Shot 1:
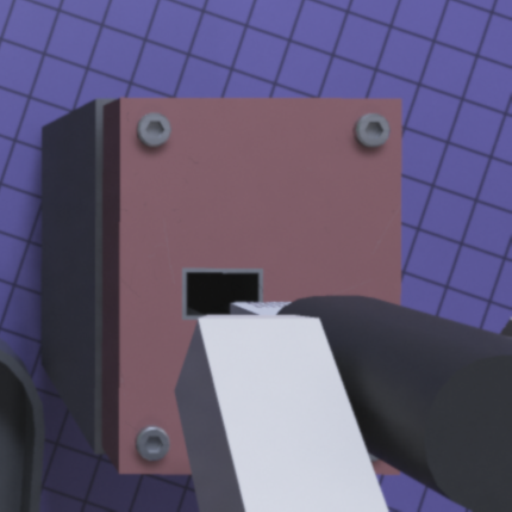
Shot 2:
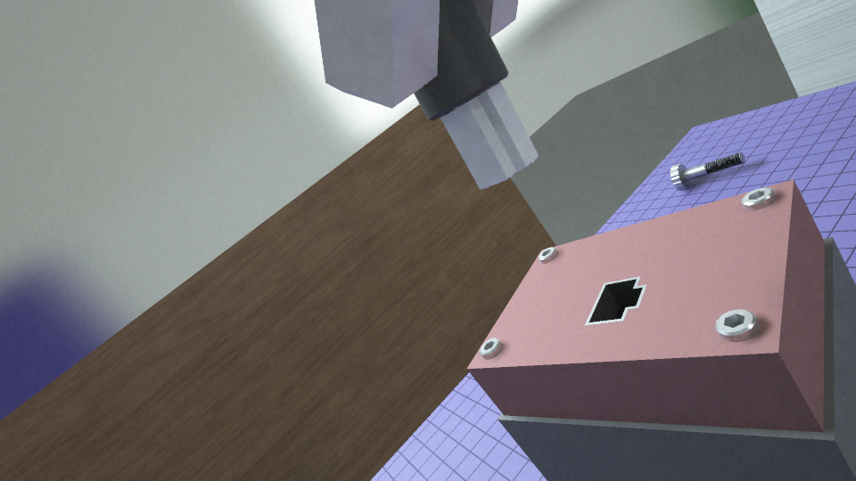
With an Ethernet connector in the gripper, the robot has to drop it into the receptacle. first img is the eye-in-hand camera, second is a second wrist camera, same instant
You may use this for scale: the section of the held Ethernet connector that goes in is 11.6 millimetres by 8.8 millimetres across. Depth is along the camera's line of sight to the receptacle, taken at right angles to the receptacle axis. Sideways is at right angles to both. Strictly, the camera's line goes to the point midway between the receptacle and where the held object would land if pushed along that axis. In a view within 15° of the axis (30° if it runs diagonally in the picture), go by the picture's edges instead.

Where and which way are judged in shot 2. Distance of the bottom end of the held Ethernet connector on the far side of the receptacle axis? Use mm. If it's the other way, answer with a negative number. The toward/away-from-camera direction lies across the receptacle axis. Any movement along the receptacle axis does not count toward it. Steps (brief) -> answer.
Shot 2: leading end at (509, 172), receptacle at (613, 300)
Shot 1: leading end at (271, 326), receptacle at (222, 294)
Let g be the gap along the axis, d the offset away from shot 2's camera, and s the offset to the right in shot 2
s ≈ -2.9 mm
In shot 2 it looks 29.0 mm out along the axis: 0.85 g + 0.52 d + 0.01 s = 29.0
In shot 1 it looks 1.7 mm across the axis (down is positive): -0.84 d + 0.54 s = 1.7
Solving: g = 36.5 mm, d = -3.9 mm
Final answer: -3.9

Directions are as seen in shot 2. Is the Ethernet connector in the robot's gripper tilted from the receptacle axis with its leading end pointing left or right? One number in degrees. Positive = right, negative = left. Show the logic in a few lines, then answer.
Leading end at (509, 172)
20 mm back along its center line: (456, 73)
If it were straight, that would be at (447, 79)
The difference has a component of 11.2 px right
At about 5.86 px/mm, that's 11.2 / 5.86 = 1.9 mm
Its tail end leans asin(1.9 / 20) = 5° that way, so its leading end points left
Final answer: -5
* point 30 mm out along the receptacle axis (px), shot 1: (289, 319)
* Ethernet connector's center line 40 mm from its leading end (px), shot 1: (480, 415)
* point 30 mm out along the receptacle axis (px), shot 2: (537, 186)
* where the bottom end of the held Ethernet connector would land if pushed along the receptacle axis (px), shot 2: (606, 316)
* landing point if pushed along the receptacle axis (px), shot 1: (194, 294)

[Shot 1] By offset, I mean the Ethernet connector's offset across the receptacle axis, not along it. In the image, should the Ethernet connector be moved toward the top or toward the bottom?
Top

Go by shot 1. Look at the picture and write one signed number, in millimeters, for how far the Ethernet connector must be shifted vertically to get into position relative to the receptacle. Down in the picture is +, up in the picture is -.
-1.8 mm
